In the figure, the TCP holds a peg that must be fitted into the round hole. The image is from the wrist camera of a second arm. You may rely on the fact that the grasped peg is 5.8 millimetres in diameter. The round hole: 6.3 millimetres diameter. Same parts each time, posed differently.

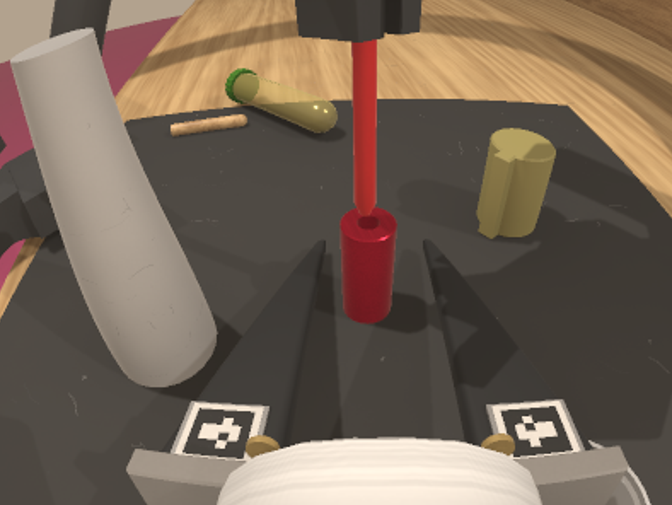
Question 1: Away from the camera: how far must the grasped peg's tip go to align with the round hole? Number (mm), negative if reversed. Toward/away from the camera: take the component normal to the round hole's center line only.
-0.7
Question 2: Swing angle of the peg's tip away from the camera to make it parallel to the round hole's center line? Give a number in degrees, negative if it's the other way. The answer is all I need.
6
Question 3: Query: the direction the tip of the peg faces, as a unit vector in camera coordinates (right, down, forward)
[0.01, 0.79, 0.61]

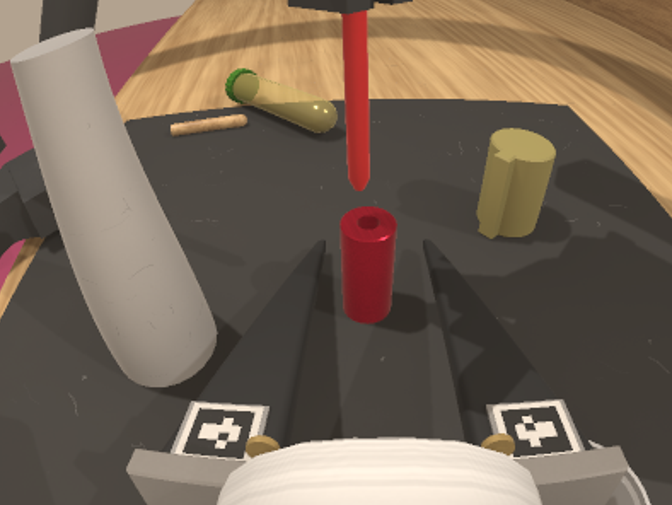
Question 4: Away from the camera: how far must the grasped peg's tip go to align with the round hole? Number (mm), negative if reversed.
-2.5
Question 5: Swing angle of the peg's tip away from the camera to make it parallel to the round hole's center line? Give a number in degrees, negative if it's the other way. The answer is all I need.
5
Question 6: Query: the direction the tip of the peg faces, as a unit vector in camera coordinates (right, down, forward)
[0.03, 0.78, 0.63]

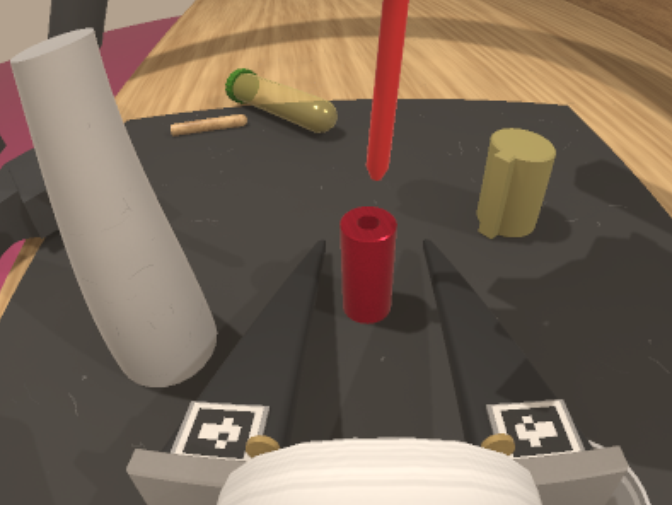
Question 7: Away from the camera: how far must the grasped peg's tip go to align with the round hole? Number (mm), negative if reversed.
-0.3
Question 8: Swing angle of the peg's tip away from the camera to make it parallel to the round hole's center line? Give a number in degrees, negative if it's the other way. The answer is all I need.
5
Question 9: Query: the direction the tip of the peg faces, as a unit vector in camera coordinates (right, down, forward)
[-0.08, 0.78, 0.62]

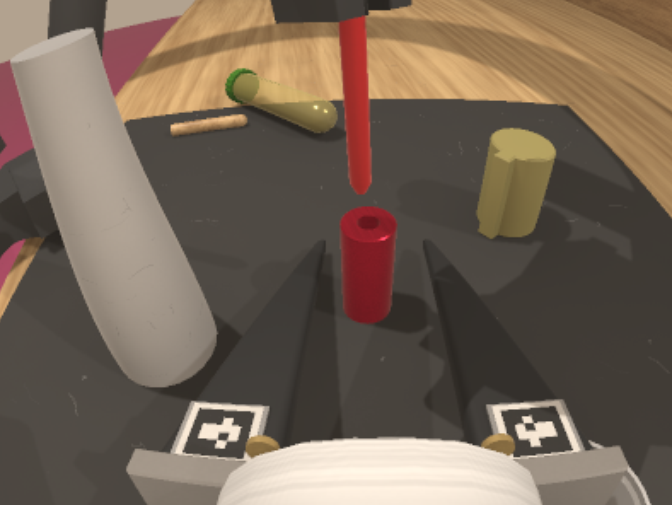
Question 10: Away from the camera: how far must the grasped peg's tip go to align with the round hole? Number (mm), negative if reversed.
-1.8
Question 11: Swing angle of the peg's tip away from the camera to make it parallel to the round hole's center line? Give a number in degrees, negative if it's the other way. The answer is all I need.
-5
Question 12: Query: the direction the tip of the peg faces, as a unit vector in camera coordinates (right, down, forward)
[0.04, 0.66, 0.75]

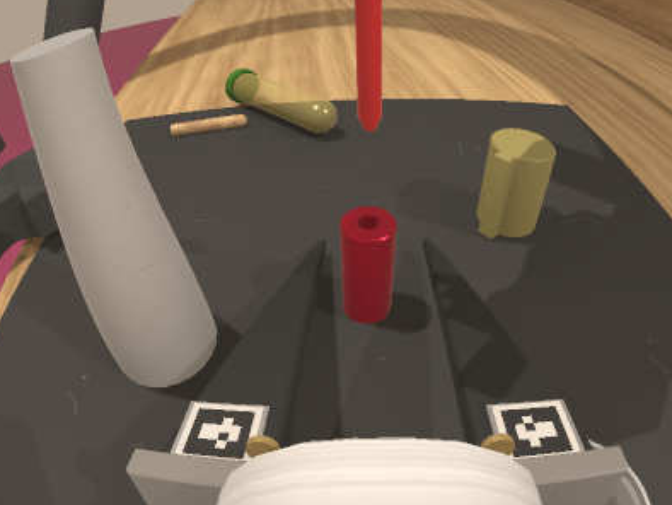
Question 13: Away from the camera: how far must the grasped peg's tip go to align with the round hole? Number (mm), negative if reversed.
-2.2
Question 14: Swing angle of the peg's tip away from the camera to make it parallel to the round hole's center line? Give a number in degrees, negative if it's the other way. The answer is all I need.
-2
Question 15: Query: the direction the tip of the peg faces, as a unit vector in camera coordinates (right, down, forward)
[0.02, 0.71, 0.71]

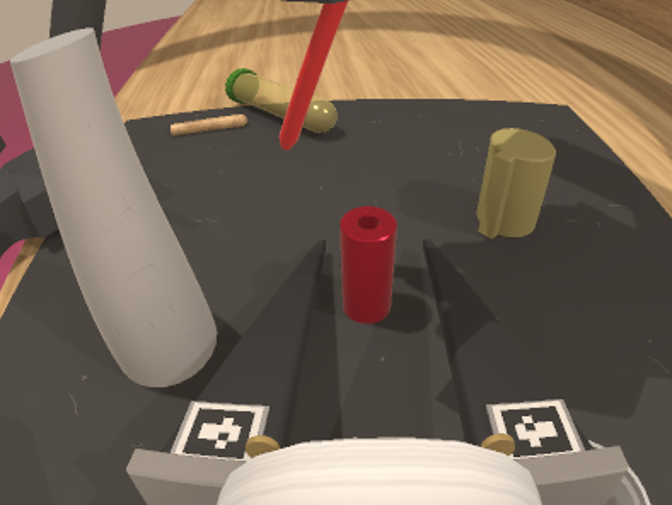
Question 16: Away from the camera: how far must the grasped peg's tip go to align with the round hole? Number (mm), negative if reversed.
-24.9
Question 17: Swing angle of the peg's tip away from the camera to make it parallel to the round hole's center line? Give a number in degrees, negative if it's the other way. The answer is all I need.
-5
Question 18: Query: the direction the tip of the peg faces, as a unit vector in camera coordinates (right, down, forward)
[-0.35, 0.65, 0.68]

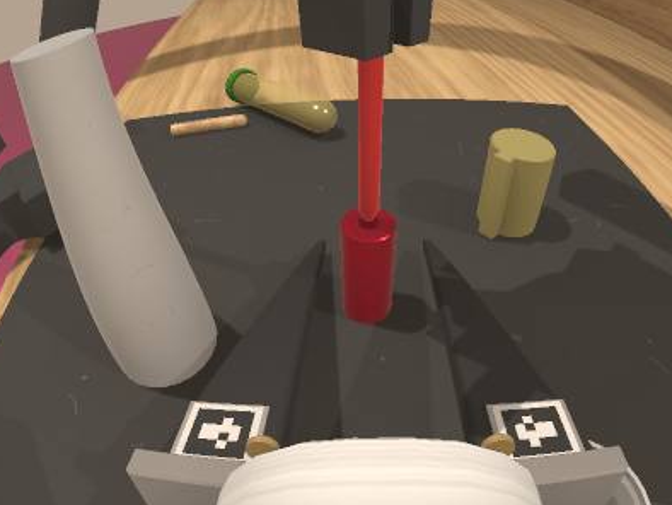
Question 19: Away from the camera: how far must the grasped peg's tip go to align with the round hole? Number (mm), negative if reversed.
0.0
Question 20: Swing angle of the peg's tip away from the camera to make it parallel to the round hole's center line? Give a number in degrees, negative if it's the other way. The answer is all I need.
0
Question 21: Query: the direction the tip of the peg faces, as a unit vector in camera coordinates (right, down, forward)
[0.00, 0.72, 0.69]

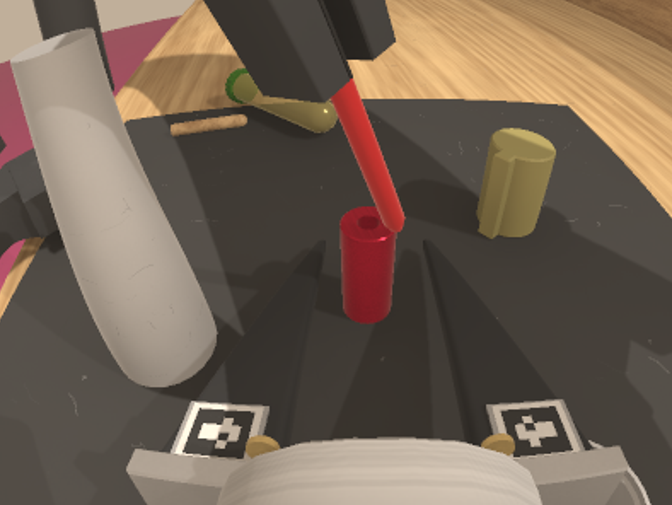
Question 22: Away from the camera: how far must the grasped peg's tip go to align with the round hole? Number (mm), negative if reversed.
5.6
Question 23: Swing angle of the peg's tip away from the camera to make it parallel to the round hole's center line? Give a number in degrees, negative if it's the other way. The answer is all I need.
-9
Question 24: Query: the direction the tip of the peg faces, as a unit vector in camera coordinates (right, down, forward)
[0.31, 0.59, 0.74]
